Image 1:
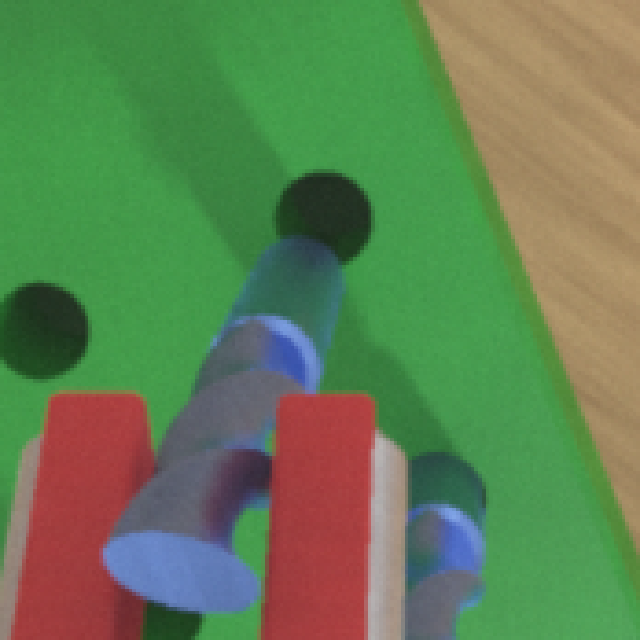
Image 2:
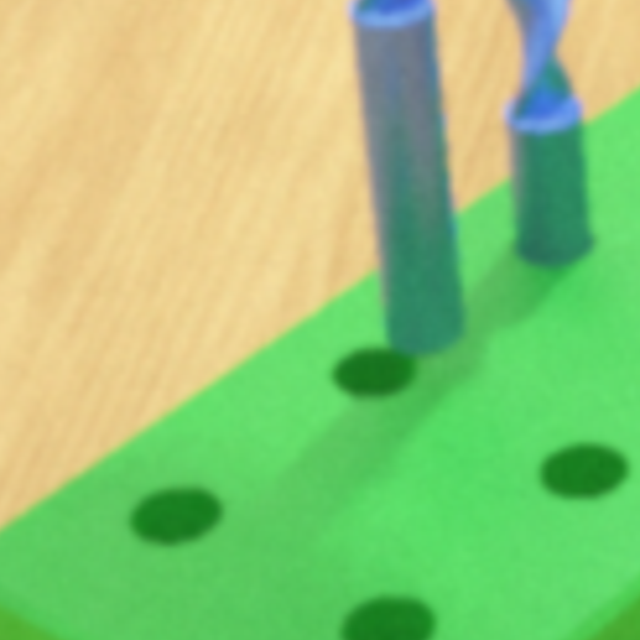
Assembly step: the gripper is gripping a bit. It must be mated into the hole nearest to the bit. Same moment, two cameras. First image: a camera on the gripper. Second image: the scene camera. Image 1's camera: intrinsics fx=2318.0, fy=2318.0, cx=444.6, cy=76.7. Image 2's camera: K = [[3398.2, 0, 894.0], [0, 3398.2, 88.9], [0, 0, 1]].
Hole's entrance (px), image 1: (324, 219)
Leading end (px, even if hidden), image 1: (298, 281)
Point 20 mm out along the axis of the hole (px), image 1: (309, 253)
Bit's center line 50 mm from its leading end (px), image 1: (249, 404)
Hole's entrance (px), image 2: (375, 371)
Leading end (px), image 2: (426, 336)
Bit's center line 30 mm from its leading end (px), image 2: (400, 86)
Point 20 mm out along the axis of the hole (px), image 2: (356, 210)
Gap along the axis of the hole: 4 mm
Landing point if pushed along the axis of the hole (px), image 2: (429, 365)
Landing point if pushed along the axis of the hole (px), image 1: (301, 275)

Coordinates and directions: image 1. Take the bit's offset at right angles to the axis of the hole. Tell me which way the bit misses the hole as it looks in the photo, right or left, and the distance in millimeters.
Left, 2 millimeters

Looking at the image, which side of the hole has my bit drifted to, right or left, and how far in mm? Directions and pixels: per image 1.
Left, 2 mm

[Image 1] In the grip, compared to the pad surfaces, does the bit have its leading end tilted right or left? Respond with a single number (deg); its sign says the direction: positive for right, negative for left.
0

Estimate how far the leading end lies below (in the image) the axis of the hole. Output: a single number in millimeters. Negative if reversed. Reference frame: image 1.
5
